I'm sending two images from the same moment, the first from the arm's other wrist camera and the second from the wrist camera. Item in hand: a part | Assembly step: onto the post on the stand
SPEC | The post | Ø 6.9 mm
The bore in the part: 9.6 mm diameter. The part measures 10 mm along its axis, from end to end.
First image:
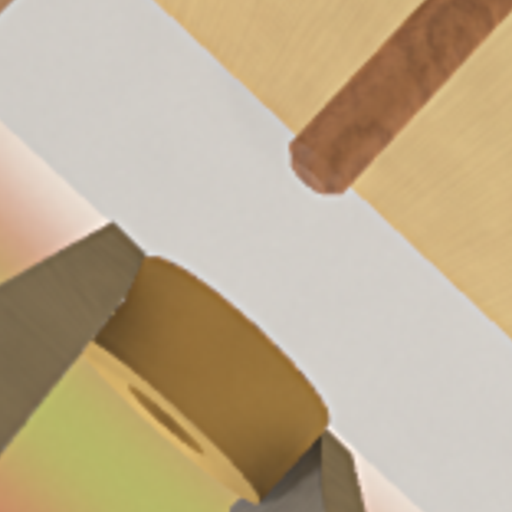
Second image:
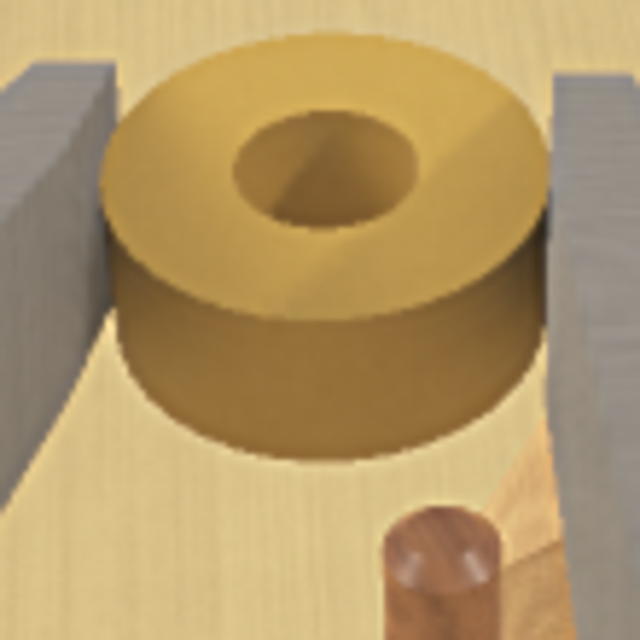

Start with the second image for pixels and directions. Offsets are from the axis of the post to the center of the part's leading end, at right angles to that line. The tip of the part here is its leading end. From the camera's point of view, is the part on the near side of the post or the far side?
The far side.

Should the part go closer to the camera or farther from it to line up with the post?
Closer

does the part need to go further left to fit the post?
no

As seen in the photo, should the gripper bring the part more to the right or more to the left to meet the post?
It should bring it more to the right.
